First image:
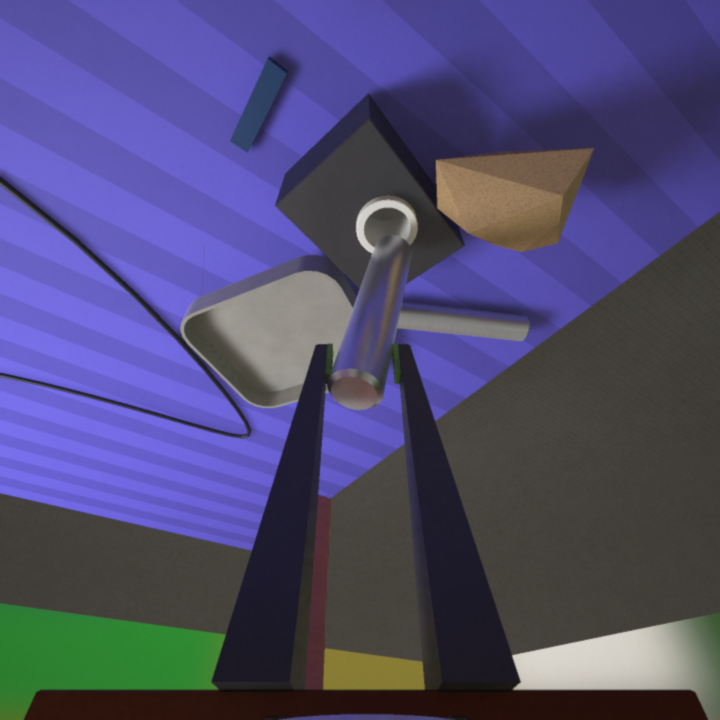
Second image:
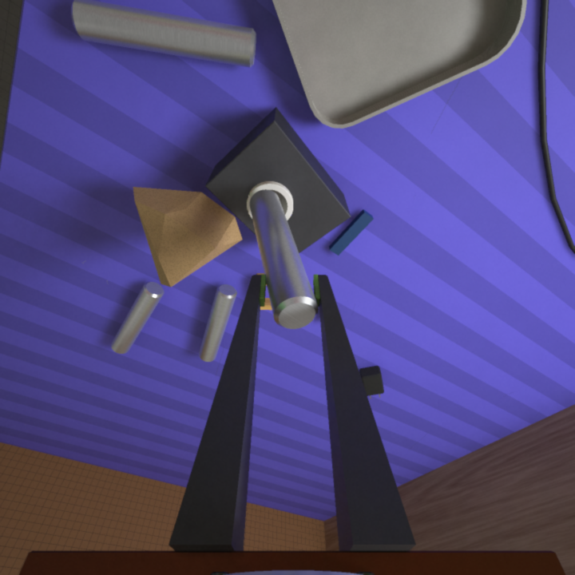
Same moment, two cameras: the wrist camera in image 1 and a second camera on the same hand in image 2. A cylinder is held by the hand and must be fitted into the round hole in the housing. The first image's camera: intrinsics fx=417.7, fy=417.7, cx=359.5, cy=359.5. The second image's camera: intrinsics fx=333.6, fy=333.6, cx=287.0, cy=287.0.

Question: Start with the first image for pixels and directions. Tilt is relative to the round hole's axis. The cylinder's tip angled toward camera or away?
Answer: away
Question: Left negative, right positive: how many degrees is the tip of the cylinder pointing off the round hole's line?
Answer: 10°
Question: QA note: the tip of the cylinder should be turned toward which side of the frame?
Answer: Left
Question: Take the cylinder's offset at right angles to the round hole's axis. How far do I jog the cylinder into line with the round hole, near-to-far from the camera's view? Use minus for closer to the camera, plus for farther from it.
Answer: -8.2 mm
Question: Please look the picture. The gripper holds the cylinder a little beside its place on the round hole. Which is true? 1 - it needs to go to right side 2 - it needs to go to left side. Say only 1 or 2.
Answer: 2
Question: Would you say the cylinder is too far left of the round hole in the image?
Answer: No
